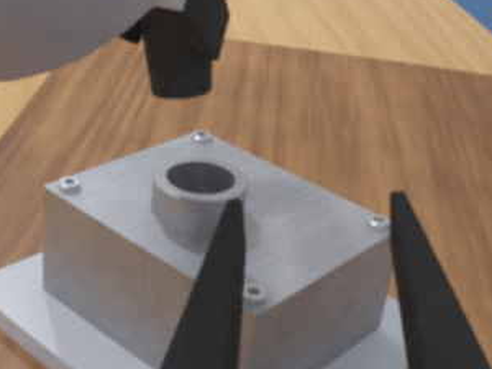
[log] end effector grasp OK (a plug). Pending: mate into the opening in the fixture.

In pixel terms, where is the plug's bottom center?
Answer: (181, 89)

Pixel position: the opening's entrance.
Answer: (200, 177)

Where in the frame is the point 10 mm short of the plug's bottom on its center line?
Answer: (179, 54)

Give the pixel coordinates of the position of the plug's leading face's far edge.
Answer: (183, 80)

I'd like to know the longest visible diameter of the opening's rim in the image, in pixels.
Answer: 70

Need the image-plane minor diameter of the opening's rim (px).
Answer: 32

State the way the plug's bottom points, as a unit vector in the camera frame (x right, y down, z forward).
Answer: [0.05, 0.93, 0.36]

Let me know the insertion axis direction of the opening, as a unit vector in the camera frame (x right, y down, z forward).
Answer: [-0.10, 0.91, 0.41]

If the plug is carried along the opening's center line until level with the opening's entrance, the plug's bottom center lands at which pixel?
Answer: (174, 171)

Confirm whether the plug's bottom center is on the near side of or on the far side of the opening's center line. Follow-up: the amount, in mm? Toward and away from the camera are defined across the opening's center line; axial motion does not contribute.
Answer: 2.4 mm to the far side

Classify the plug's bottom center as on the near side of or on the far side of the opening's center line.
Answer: Far side

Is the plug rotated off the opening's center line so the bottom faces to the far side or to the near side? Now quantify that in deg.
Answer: 4° to the near side

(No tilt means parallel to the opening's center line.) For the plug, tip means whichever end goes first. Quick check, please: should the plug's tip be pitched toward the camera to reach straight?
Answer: No

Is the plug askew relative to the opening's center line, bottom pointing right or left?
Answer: Right

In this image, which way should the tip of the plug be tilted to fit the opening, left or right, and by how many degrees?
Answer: Left, 9 degrees
